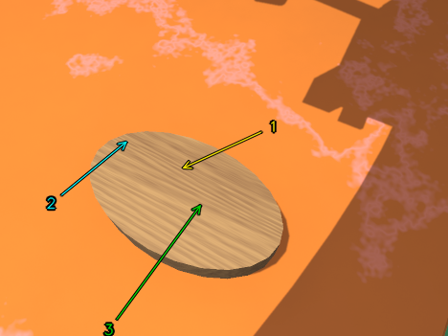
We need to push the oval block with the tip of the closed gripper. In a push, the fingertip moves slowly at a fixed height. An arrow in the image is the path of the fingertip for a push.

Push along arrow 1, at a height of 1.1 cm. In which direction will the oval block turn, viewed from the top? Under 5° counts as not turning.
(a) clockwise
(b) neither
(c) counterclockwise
c
